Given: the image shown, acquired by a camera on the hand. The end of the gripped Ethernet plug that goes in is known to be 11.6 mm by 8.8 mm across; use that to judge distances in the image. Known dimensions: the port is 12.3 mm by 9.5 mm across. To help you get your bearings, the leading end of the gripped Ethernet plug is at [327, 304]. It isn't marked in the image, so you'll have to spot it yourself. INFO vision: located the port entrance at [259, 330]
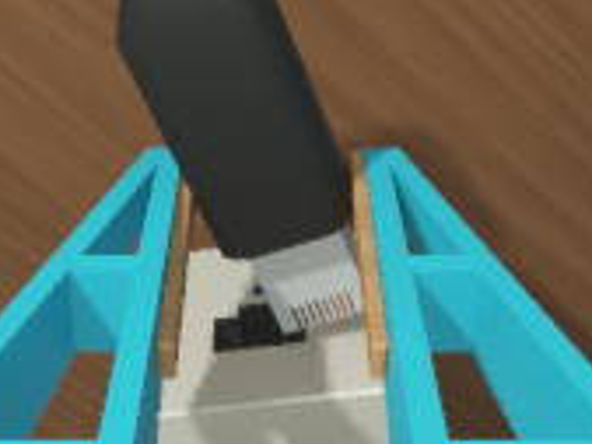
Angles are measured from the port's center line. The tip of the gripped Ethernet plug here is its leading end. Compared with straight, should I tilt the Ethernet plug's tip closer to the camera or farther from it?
Closer to the camera.
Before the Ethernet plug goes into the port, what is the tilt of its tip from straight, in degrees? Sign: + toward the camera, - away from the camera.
-5.6°
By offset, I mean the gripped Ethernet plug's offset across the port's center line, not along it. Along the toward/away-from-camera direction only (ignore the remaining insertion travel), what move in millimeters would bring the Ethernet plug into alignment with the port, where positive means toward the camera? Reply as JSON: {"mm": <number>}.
{"mm": -2.7}
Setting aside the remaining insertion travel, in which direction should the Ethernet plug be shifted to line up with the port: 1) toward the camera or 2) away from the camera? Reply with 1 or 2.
2
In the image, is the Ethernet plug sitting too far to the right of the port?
Yes
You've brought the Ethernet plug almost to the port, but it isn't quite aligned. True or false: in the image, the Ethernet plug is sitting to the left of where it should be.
False
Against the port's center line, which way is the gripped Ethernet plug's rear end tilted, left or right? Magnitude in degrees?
12.5 degrees left
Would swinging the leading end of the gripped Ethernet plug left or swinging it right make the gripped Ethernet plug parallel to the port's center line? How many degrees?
12.5 degrees left
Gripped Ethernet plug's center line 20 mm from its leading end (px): [273, 185]
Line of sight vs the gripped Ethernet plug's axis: 49.4 degrees
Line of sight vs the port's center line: 53.7 degrees
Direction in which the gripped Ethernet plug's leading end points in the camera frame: [0.34, 0.80, 0.49]
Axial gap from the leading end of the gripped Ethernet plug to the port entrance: 4.1 mm
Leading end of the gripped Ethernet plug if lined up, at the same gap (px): [254, 304]
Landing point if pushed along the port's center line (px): [331, 330]
